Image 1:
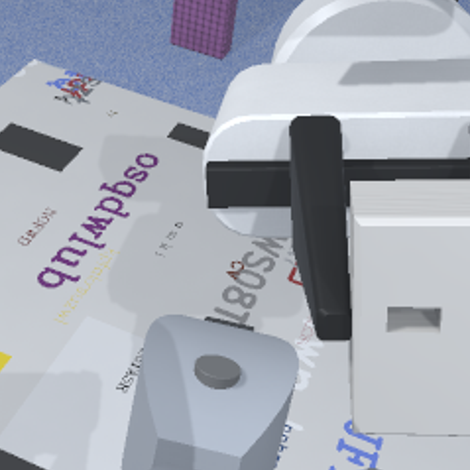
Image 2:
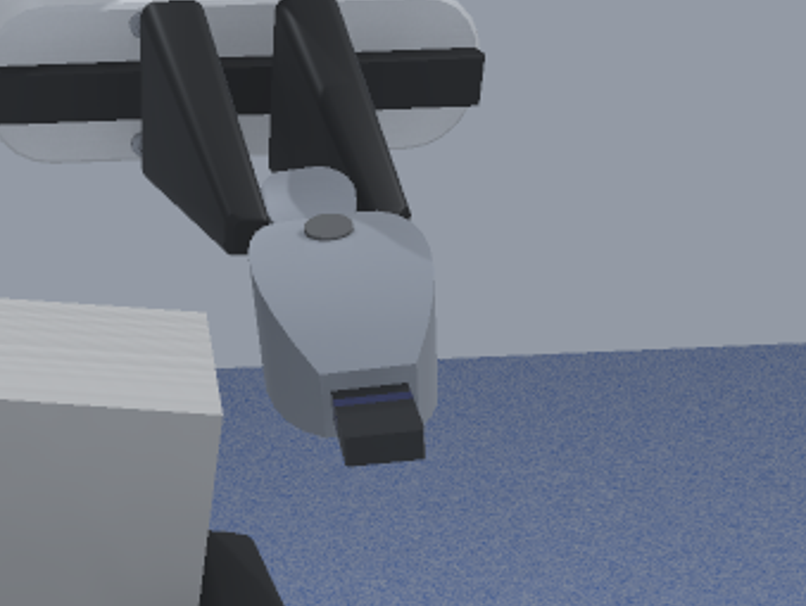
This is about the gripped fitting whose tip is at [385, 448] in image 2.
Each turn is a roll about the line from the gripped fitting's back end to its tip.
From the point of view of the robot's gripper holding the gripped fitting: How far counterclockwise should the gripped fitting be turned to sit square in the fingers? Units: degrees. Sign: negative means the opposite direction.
9
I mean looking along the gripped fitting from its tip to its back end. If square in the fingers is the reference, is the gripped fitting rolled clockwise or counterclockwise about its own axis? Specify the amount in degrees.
9° counterclockwise
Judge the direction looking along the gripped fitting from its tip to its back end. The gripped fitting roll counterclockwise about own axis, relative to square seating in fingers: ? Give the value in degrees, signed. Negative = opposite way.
9
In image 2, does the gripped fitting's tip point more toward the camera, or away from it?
toward
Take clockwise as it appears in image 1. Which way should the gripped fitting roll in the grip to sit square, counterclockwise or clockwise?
counterclockwise
